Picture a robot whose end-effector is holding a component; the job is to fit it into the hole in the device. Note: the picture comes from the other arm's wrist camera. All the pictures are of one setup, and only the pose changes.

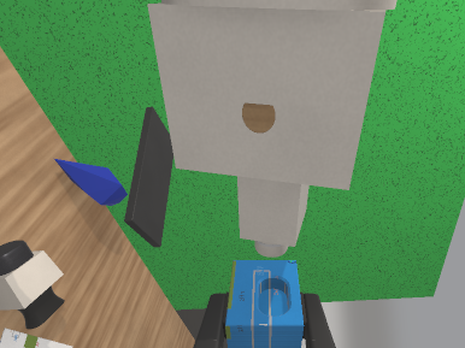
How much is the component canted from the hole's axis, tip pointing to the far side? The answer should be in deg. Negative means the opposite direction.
+0.4

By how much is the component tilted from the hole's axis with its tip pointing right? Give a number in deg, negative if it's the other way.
-0.9

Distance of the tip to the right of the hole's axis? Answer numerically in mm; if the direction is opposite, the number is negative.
0

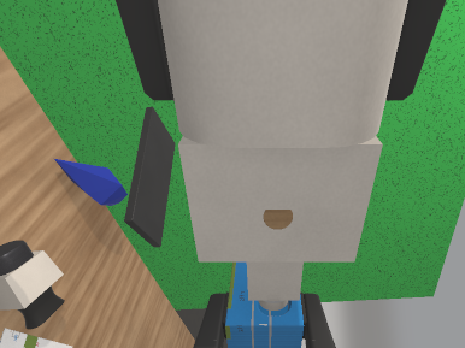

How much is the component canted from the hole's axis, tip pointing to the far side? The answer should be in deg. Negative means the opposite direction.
+0.1

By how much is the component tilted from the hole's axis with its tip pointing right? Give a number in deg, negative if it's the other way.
0.0

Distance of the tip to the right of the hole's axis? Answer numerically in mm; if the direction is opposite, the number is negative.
0

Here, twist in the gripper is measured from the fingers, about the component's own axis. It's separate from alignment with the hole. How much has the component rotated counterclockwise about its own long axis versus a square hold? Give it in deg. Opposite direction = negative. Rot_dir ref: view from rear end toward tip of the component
0.0

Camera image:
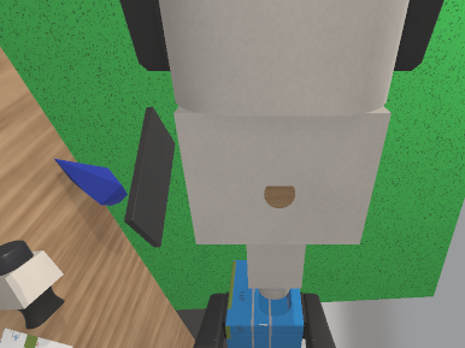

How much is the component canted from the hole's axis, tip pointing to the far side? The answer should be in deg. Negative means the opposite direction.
0.0

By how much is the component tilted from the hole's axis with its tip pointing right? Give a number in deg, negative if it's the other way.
0.0

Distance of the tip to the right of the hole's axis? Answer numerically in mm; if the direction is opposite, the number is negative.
0

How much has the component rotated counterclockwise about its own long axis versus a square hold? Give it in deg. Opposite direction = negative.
0.0

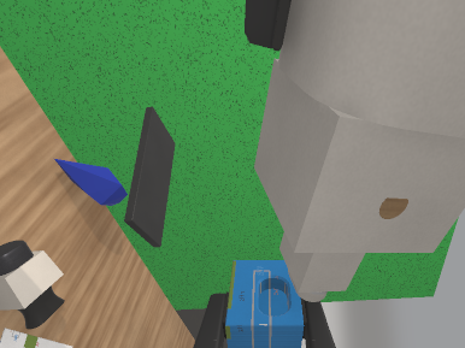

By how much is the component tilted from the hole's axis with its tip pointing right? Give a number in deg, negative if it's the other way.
-11.4

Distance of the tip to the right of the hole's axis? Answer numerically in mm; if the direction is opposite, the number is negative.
+13

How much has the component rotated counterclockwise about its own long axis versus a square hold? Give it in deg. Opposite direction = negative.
+19.4

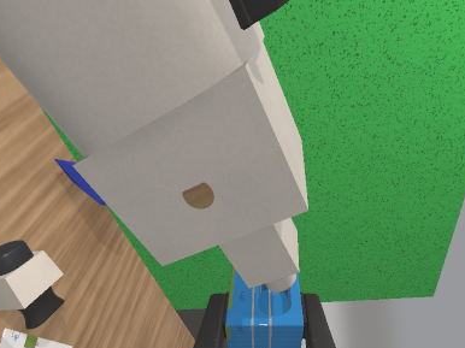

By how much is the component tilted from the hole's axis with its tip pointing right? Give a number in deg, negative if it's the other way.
+25.7

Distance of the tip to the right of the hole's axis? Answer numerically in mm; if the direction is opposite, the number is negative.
+3

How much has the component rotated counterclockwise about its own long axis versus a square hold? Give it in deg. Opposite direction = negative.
+22.7

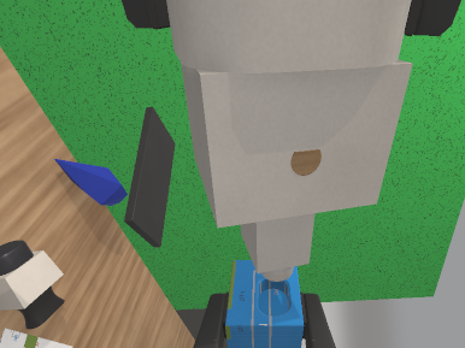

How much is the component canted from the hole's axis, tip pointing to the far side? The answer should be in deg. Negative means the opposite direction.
0.0

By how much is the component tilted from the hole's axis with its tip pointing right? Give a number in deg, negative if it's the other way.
0.0

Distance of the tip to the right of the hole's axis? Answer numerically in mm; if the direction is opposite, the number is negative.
-1

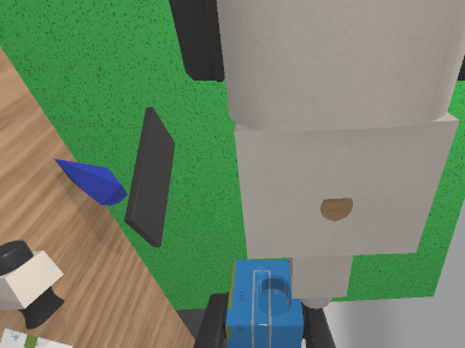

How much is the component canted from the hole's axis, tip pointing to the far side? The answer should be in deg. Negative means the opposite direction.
+0.6

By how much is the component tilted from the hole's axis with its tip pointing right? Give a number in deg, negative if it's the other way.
+2.7

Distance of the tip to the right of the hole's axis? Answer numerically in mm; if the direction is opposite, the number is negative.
+17

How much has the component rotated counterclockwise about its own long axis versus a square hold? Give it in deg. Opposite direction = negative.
0.0
